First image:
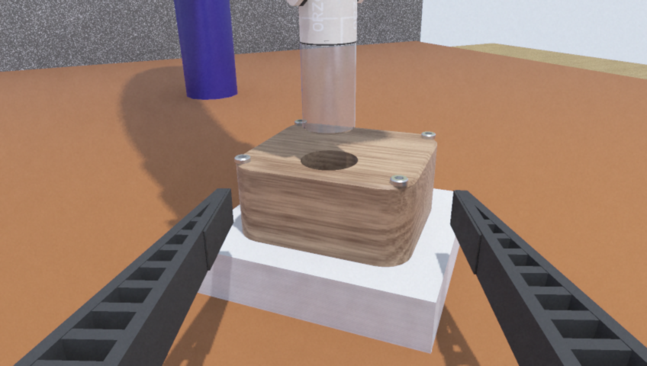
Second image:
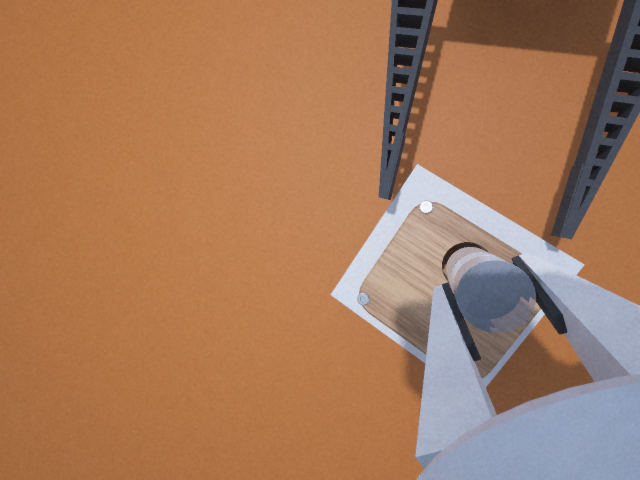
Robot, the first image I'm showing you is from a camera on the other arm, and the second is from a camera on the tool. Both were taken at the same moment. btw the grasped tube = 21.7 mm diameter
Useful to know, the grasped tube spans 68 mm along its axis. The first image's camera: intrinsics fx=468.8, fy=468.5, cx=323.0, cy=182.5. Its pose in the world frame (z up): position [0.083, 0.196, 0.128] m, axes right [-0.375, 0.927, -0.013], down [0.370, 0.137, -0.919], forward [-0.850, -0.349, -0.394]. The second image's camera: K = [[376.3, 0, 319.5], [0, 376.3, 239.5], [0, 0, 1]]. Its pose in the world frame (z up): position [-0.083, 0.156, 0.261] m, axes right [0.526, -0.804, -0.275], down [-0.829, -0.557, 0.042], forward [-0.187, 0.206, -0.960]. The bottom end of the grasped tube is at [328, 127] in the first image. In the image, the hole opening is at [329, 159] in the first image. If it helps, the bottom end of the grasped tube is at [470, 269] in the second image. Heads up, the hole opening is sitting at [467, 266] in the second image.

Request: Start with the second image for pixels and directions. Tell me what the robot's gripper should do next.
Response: It's lined up and straight, so guide it straight in.
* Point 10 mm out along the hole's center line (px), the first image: [329, 137]
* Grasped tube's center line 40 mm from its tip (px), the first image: [327, 25]
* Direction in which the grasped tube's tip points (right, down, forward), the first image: [0.01, 0.92, 0.40]
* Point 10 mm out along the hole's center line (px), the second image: [469, 268]
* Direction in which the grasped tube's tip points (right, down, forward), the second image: [0.27, -0.04, 0.96]
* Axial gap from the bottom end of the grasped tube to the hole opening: 14.1 mm
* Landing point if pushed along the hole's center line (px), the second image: [467, 266]
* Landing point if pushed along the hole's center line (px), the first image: [329, 159]
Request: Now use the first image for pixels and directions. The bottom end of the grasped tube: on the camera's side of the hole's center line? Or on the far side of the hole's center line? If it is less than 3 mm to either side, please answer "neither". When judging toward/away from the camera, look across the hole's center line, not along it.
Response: neither
